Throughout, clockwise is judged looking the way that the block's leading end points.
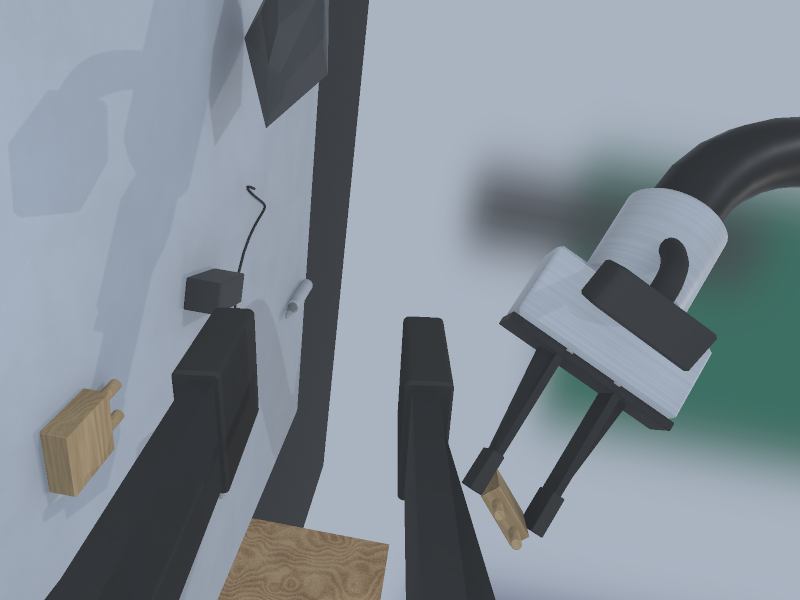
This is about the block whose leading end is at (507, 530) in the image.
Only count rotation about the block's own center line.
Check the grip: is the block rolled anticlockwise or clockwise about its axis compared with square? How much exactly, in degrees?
Anticlockwise, 25 deg
